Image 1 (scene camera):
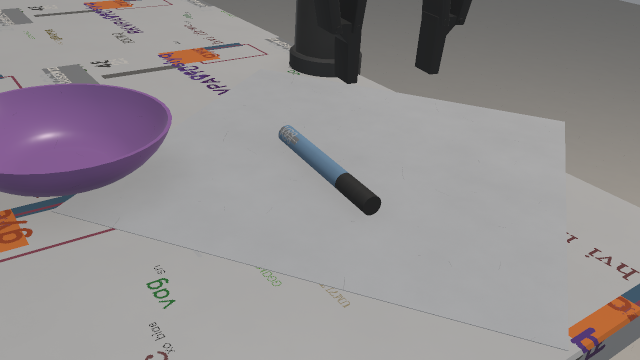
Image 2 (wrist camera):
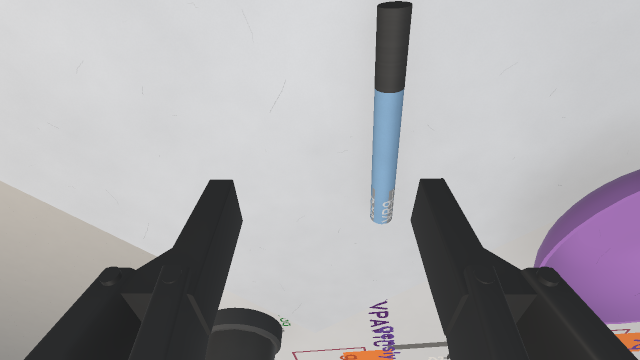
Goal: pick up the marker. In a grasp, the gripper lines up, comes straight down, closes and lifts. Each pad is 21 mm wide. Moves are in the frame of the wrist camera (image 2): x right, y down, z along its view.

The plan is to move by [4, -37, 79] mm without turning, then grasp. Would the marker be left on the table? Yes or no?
Yes

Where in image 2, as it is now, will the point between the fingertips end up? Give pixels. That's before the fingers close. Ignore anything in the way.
[329, 131]
